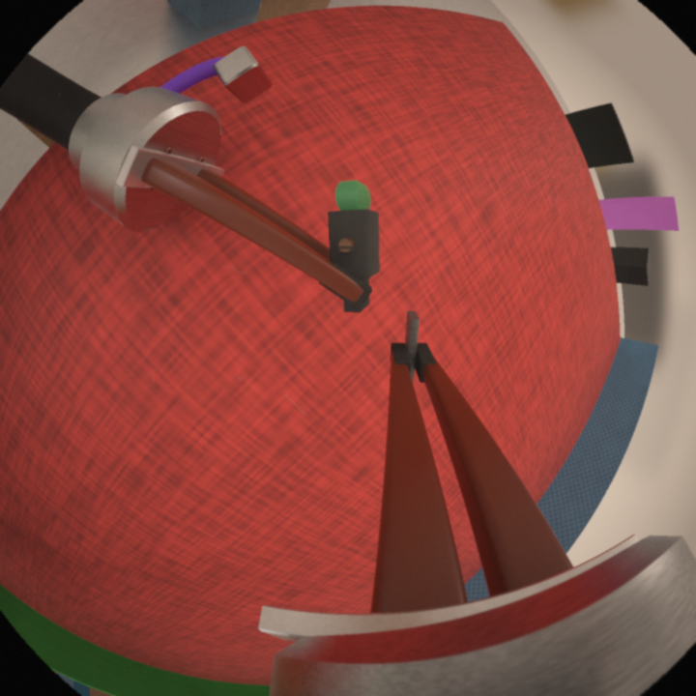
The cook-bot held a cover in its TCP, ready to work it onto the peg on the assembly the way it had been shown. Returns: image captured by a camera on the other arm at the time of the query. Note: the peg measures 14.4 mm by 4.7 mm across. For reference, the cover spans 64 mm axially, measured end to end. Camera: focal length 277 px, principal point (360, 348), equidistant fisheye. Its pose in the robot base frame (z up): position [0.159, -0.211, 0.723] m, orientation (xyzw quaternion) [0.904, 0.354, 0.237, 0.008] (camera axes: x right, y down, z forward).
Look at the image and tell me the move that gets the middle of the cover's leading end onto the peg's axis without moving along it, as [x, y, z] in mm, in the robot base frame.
[16.6, 13.6, 20.0]

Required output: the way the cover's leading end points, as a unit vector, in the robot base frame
[0.77, -0.61, -0.18]

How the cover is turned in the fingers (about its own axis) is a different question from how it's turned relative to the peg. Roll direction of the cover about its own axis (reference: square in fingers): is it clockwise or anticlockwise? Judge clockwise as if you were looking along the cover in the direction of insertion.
clockwise

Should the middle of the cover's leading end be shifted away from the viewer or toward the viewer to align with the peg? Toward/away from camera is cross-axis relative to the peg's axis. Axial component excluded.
toward

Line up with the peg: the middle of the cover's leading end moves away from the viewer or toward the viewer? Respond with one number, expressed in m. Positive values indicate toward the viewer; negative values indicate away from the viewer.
0.007

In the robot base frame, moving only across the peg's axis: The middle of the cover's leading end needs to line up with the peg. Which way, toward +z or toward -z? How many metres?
0.020 m +z

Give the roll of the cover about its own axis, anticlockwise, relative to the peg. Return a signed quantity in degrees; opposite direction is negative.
-16.0

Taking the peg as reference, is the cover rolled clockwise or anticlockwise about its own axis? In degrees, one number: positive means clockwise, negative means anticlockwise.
16.0

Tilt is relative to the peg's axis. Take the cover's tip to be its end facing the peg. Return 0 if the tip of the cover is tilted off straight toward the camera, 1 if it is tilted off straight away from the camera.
0

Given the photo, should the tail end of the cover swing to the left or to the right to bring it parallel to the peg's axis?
right

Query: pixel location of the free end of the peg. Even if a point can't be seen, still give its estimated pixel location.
(413, 314)

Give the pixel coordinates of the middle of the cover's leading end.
(357, 307)

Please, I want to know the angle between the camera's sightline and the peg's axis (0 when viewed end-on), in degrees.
71.6

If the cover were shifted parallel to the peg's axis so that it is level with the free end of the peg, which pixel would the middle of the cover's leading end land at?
(357, 308)
